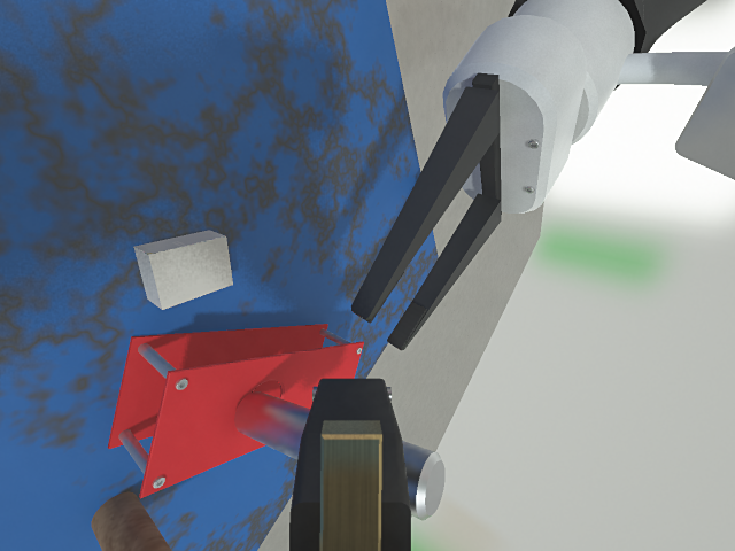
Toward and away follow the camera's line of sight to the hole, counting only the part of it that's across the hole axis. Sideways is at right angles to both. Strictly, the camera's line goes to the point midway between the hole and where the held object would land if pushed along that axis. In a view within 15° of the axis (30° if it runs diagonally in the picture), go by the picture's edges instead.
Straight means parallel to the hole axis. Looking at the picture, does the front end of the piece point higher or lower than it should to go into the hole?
lower
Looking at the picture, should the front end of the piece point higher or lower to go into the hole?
higher
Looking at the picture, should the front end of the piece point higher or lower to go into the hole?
higher
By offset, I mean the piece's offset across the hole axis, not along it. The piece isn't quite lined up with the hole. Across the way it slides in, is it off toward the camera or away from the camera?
toward
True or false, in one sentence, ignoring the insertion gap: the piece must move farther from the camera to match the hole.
True, it must move farther from the camera.
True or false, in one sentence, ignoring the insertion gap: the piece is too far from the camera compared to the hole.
False, it is not too far from the camera.
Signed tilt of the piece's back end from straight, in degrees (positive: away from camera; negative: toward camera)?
-10°
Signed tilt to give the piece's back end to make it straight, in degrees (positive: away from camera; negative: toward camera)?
+10°
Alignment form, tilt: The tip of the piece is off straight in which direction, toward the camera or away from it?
The tip is off straight by 10° away from the camera.
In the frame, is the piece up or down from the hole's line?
It's down from the line in the frame.
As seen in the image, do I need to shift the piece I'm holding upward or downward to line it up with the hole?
upward
